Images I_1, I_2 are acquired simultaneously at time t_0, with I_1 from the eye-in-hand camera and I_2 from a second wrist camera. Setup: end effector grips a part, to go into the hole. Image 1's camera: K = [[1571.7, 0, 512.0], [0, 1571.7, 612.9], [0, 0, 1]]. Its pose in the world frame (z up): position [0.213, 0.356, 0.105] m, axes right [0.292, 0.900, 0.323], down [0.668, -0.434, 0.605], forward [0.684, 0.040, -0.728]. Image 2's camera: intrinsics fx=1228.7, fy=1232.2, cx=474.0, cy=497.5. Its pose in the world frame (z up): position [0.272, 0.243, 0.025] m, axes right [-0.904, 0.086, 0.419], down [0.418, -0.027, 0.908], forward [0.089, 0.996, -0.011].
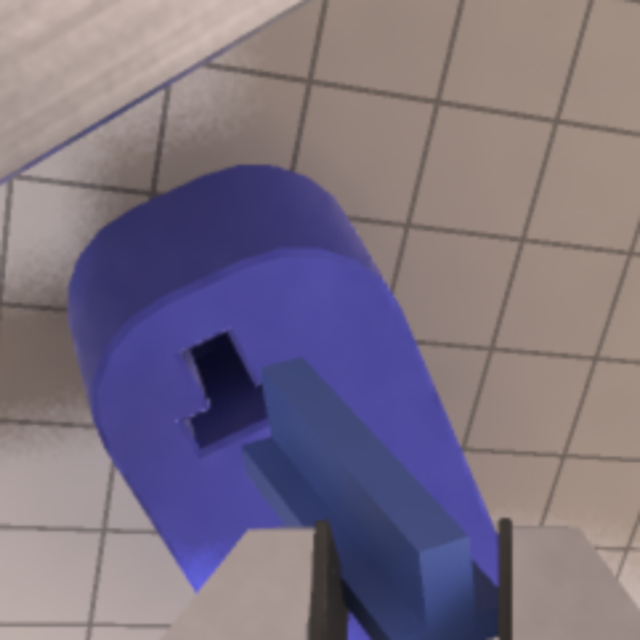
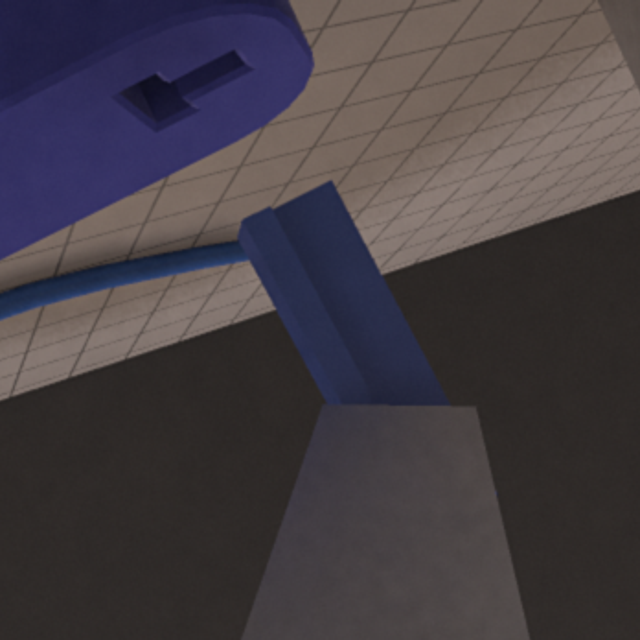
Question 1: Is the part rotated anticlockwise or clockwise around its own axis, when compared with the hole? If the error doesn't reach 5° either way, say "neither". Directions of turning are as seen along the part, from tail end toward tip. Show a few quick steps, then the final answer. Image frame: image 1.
Across its tip, its midline runs from [237, 426] to [339, 397]
Matched to the hole, that would run from [241, 438] to [335, 384]
So it's rolled about 16° clockwise
=> clockwise

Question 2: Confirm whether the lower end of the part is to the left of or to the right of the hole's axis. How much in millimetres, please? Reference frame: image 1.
4.1 mm right

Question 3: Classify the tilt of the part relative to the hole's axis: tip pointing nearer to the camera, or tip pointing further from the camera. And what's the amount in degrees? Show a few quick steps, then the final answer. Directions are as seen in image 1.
Tip at [288, 411]
30 mm back along its center line: [437, 584]
If it were straight, that would be at [383, 630]
The difference has a component of 18.2 px nearer to the camera
At about 10.75 px/mm, that's 18.2 / 10.75 = 1.7 mm
Its tail end leans asin(1.7 / 30) = 3° that way, so its tip points further from the camera
=> 3° further

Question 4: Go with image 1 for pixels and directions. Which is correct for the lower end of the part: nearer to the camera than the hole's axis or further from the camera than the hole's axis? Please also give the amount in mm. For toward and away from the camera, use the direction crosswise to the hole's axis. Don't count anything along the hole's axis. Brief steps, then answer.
Image 1: tip at [288, 411], hole at [227, 388]
Image 2: tip at [284, 206], hole at [190, 87]
Let g be the gap along the axis, d the offset away from image 1's camera, and s the offset to the right in image 1
s ≈ 4.1 mm
In image 1 it looks 3.5 mm out along the axis: 0.53 g + 0.85 d - 0.02 s = 3.5
In image 2 it looks 12.2 mm out along the axis: 0.92 g + 0.03 d + 0.38 s = 12.2
Solving: g = 11.7 mm, d = -3.1 mm
=> 3.1 mm nearer

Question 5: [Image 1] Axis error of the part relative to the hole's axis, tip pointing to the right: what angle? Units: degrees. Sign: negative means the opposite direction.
-9

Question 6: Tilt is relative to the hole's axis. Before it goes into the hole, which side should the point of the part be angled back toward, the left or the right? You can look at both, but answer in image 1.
It should be angled back toward the right.
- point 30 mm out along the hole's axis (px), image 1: [303, 584]
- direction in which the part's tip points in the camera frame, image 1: [-0.45, -0.50, 0.74]
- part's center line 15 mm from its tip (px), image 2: [364, 355]
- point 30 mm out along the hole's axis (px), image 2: [335, 402]
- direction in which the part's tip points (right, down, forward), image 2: [-0.47, -0.87, -0.14]
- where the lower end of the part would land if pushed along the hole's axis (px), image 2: [230, 89]
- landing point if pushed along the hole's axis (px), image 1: [260, 345]
